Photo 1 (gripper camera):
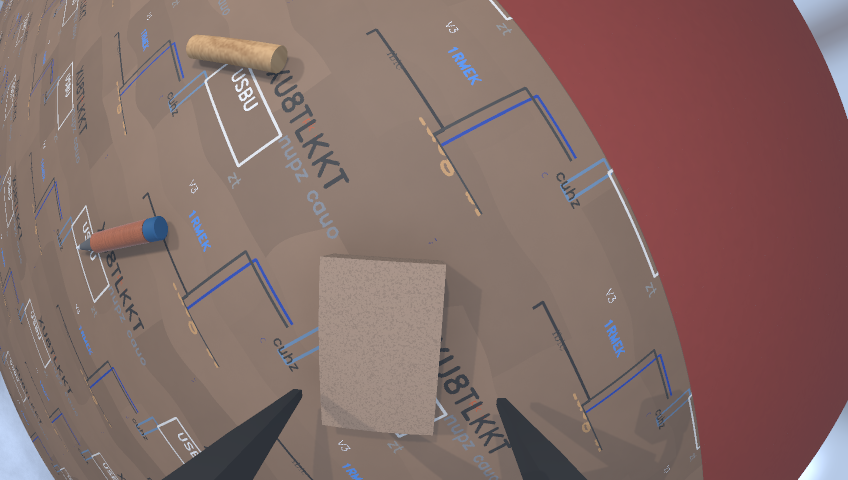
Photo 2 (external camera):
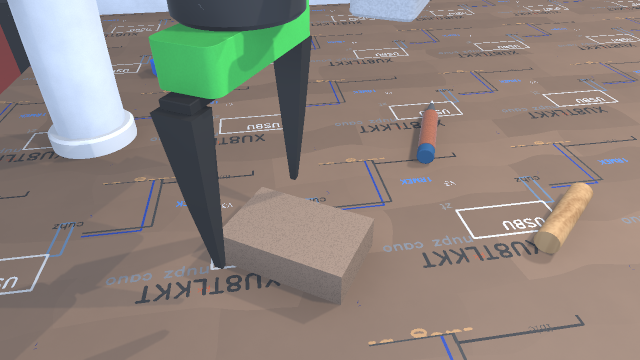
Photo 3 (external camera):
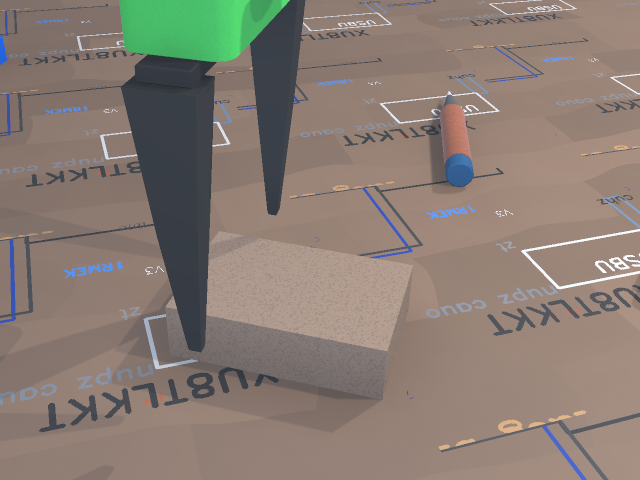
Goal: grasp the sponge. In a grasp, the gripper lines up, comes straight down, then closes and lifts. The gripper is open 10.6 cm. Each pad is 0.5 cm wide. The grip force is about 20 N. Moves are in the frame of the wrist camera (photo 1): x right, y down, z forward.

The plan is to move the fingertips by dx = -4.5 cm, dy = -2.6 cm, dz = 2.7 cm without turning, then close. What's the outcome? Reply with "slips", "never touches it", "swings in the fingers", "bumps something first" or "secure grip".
bumps something first
